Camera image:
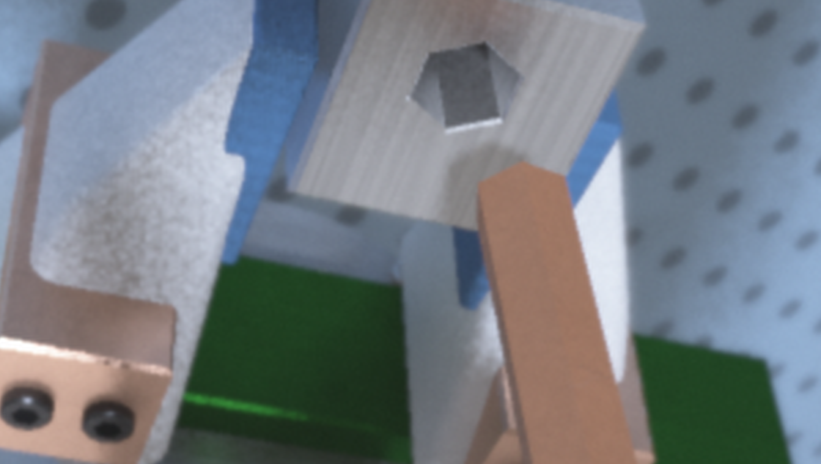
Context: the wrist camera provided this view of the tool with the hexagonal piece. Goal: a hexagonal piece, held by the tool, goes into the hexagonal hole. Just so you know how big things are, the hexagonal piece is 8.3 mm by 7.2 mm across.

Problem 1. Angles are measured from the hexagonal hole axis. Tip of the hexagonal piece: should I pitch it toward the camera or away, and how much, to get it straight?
Away, 4°
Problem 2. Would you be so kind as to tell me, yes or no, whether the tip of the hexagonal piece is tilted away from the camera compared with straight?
No
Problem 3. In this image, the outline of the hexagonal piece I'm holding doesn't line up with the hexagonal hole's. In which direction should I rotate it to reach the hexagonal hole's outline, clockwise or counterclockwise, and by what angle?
Clockwise, 20°.
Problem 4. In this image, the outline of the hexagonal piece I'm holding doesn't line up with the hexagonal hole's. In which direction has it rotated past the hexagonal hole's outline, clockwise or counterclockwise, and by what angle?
Counterclockwise, 20°.
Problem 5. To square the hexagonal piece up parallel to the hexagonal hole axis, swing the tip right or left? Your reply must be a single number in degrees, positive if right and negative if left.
1
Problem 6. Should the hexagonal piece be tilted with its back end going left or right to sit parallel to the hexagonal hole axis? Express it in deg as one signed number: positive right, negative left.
-1
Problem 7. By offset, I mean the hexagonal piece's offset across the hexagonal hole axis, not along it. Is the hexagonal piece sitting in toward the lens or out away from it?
out
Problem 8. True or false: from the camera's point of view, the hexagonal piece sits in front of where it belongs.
False
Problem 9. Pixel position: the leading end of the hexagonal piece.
[520, 197]
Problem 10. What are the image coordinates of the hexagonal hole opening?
[465, 88]
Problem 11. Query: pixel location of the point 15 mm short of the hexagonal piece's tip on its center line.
[550, 336]
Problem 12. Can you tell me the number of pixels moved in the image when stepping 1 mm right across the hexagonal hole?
11.7
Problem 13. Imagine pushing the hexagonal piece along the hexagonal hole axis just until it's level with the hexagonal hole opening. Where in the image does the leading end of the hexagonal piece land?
[504, 116]
